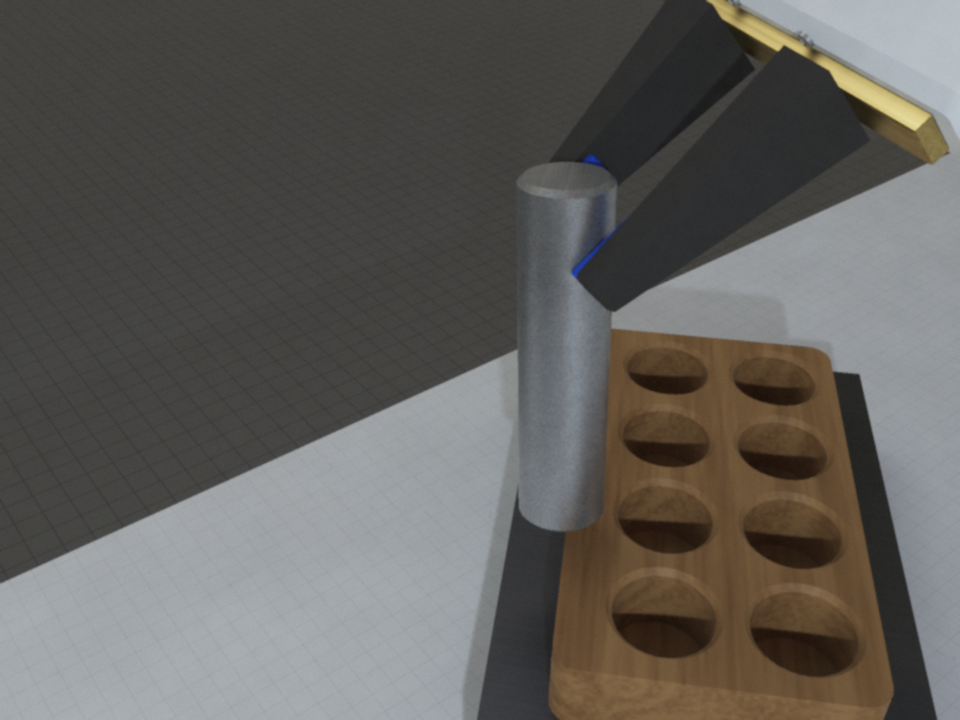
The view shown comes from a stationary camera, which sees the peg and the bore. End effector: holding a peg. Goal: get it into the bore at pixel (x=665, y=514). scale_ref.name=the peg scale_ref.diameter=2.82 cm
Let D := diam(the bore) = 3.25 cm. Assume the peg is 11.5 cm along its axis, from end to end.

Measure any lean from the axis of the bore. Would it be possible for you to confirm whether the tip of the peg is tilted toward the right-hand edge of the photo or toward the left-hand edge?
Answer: It is tilted toward the right-hand edge.
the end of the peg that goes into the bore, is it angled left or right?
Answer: right
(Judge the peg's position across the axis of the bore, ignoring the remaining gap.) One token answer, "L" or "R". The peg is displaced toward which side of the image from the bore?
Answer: L
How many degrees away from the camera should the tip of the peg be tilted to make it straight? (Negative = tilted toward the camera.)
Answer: 7.9°
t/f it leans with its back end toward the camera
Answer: false
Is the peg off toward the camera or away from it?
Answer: toward
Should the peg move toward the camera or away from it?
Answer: away
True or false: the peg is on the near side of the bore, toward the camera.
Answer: True
